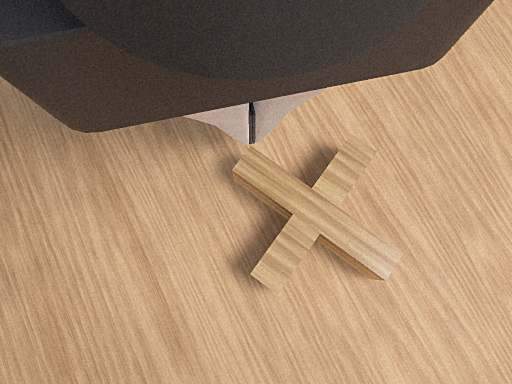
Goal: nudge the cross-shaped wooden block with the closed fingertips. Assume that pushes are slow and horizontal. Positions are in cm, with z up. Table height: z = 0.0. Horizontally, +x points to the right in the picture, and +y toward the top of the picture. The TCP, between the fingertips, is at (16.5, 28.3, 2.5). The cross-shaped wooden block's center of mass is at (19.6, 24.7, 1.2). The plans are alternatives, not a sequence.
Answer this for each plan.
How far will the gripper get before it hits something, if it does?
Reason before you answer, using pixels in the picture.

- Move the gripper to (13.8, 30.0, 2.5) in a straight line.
Path of the gripper's tip: (250, 135) to (194, 103)
Height above the table: 2.5 cm to 2.5 cm
Nothing is in the way.
Answer: All the way

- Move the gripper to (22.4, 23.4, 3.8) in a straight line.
Path of the gripper's tip: (250, 135) to (387, 235)
Height above the table: 2.5 cm to 3.8 cm
Nothing is in the way.
Answer: All the way

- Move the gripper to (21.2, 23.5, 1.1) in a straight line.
Path of the gripper's tip: (250, 135) to (344, 237)
Height above the table: 2.5 cm to 1.1 cm
After 0.9 cm, a finger hits the cross-shaped wooden block at (263, 157).
Answer: About 0.9 cm
